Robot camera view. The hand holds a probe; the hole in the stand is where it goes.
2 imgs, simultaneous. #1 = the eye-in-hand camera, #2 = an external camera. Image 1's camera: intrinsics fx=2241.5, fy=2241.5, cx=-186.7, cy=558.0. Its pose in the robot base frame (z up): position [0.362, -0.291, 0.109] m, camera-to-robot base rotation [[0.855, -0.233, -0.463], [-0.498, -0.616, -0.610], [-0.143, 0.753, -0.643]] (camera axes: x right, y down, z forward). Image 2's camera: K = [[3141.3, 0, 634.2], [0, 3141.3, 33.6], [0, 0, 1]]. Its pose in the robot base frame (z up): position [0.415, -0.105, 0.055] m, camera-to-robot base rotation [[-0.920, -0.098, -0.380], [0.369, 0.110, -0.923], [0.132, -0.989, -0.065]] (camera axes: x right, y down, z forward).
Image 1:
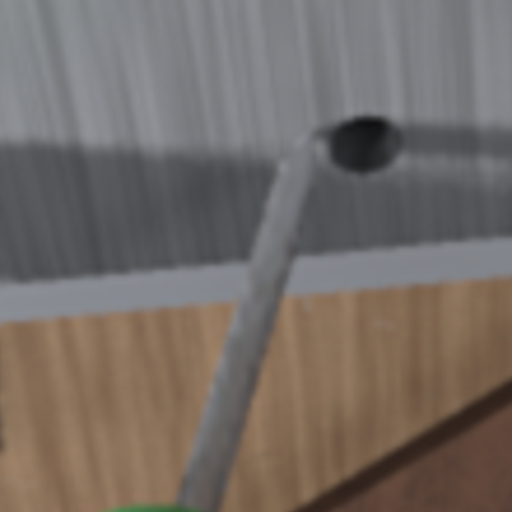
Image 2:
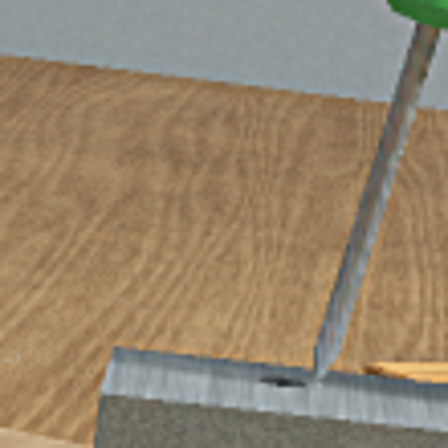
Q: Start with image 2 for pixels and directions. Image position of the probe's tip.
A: (315,386)
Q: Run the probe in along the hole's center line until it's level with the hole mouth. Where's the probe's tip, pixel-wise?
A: (315,388)
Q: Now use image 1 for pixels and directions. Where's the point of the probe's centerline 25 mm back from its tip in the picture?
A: (221,429)
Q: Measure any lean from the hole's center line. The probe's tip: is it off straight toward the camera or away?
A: Away, by 2°.
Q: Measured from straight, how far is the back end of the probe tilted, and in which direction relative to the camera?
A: 2°, toward the camera
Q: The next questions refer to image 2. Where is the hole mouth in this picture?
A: (280,381)
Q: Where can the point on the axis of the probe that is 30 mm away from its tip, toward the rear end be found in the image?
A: (416,66)
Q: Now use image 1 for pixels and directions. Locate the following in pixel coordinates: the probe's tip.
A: (309,135)
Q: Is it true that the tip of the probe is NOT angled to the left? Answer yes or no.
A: yes
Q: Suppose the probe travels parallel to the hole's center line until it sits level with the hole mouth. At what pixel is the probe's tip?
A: (309,133)
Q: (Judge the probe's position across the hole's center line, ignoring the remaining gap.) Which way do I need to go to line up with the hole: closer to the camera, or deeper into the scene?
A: Deeper into the scene.
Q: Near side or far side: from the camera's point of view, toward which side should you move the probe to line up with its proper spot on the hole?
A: Far side
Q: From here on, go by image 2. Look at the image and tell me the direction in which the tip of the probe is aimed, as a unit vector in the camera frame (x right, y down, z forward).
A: [-0.31, 0.95, 0.09]
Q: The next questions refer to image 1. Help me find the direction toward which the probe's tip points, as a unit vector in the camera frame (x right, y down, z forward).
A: [0.32, -0.72, 0.62]
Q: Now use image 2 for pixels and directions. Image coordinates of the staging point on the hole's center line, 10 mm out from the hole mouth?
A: (294,271)
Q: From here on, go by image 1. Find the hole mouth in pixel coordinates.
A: (365,144)
